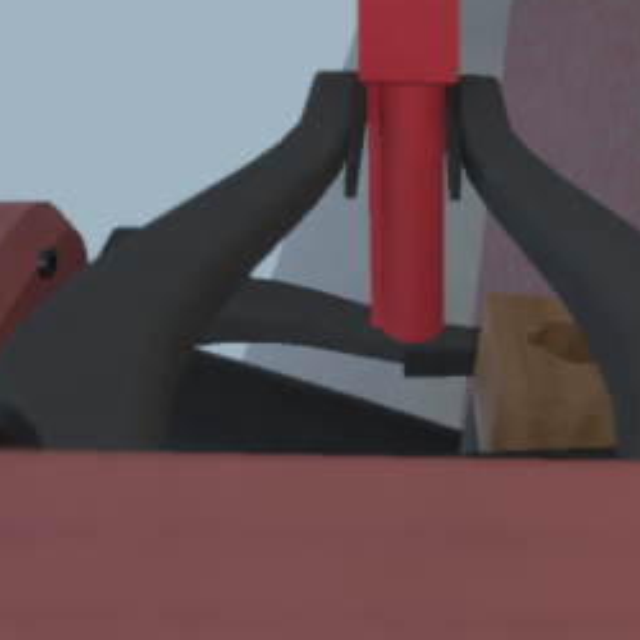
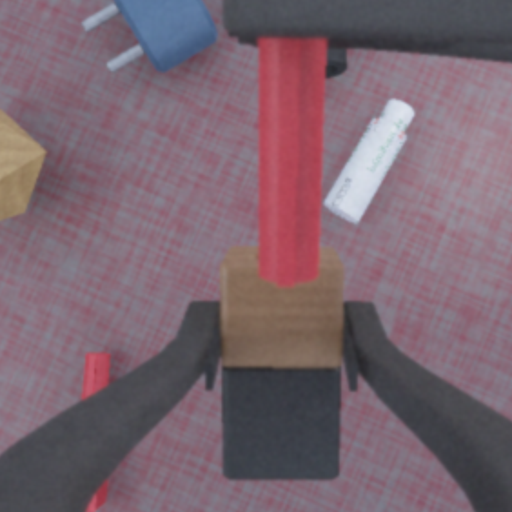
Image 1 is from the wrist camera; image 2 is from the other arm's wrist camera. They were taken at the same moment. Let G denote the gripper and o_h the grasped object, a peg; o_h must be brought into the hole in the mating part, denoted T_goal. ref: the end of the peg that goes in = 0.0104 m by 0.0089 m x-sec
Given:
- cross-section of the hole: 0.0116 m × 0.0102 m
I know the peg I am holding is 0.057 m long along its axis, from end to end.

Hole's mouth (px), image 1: (572, 339)
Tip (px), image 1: (412, 322)
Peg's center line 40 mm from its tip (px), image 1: (411, 64)
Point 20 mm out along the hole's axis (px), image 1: (597, 221)
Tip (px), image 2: (288, 273)
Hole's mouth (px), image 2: (282, 255)
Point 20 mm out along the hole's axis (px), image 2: (282, 146)
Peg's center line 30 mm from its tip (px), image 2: (292, 59)
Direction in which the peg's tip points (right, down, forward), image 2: [-0.01, 0.95, 0.31]
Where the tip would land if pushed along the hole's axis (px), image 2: (288, 283)
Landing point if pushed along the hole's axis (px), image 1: (411, 331)
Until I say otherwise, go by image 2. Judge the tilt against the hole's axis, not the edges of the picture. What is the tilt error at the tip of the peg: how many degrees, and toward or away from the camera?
8° away from the camera
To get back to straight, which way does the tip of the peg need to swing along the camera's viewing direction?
Toward the camera
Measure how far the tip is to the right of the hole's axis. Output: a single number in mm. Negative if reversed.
1
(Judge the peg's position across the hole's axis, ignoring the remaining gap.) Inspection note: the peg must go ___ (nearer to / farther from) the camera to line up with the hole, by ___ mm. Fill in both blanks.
Farther from, 24 mm
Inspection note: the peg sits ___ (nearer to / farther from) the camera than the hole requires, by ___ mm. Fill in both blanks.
Nearer to, 24 mm
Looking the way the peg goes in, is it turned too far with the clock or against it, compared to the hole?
With it
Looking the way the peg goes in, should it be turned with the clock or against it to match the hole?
Against it
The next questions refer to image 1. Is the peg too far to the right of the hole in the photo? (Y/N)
N
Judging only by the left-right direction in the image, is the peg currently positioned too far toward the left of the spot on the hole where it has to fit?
Yes
